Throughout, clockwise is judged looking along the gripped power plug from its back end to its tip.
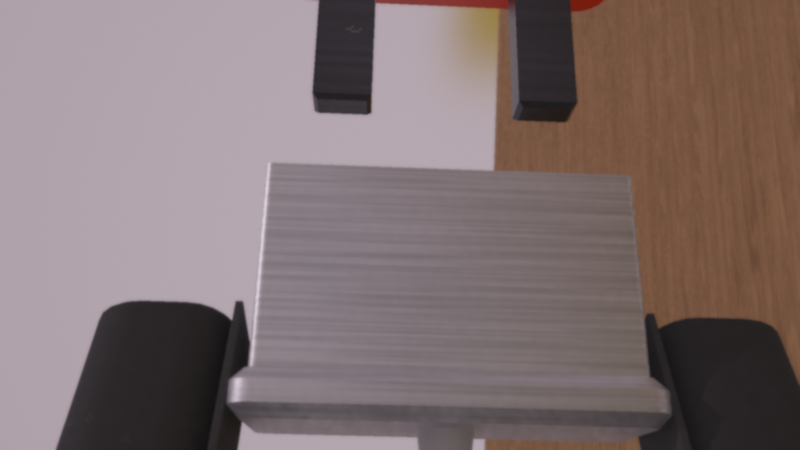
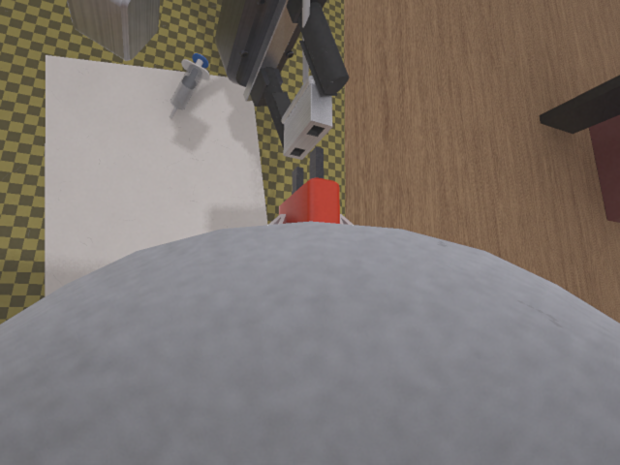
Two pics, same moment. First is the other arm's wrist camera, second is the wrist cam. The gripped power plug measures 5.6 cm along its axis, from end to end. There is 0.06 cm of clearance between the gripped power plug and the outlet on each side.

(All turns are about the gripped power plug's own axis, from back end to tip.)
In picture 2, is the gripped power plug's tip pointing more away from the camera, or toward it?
away
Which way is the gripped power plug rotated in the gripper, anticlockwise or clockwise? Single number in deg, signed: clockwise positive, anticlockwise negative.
+25
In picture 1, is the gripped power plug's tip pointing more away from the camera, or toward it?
toward
